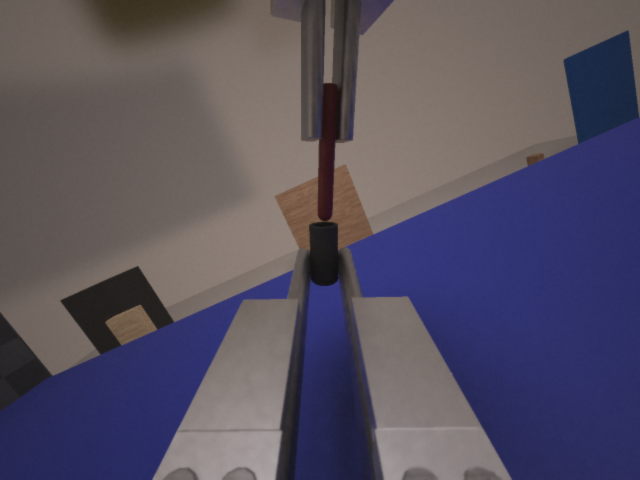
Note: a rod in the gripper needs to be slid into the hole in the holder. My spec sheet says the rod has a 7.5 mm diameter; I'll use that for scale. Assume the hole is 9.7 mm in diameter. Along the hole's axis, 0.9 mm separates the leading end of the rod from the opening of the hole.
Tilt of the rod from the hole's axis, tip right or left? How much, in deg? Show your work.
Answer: Tip at (324, 220)
50 mm back along its center line: (328, 106)
If it were straight, that would be at (322, 107)
The difference has a component of 5.9 px right
At about 2.32 px/mm, that's 5.9 / 2.32 = 2.5 mm
Its tail end leans asin(2.5 / 50) = 3° that way, so its tip points left
So: 3° left
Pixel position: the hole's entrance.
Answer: (323, 224)
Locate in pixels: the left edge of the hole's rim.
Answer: (313, 224)
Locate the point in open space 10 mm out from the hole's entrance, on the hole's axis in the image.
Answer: (322, 203)
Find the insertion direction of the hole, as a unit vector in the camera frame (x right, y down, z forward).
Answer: [0.03, 0.96, 0.27]
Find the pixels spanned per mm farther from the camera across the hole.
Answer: 0.4
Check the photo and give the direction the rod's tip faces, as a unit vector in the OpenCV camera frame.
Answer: [-0.02, 0.96, 0.29]
